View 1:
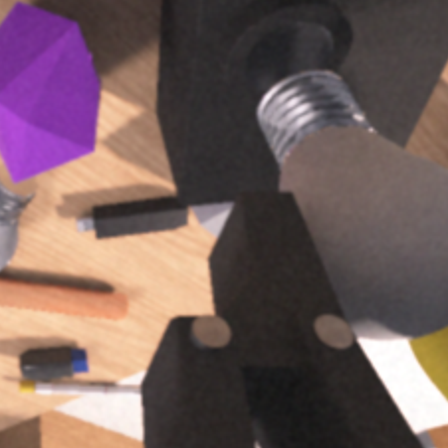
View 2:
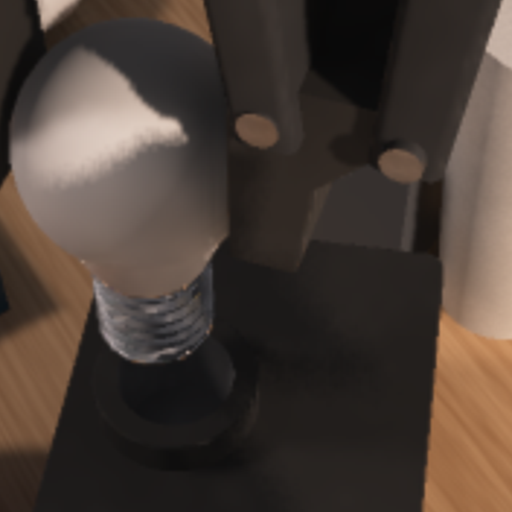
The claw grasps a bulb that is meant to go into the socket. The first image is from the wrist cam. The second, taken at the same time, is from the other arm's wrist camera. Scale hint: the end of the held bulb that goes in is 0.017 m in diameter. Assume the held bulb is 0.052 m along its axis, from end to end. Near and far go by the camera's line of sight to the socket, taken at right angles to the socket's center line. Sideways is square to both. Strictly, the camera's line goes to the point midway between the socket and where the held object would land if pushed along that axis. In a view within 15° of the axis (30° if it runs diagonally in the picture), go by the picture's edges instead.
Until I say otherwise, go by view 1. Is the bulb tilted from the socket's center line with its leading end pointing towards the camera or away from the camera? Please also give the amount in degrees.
0 deg
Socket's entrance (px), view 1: [287, 58]
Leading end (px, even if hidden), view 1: [300, 101]
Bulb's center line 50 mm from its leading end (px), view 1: [411, 319]
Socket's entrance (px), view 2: [175, 375]
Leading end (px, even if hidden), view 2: [157, 319]
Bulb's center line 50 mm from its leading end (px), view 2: [127, 63]
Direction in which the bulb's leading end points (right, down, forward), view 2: [-0.01, 0.56, 0.83]
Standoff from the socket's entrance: 0.0143 m
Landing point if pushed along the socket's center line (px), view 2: [163, 373]
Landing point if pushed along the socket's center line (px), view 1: [278, 59]
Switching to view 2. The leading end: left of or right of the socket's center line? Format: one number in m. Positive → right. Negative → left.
-0.0018
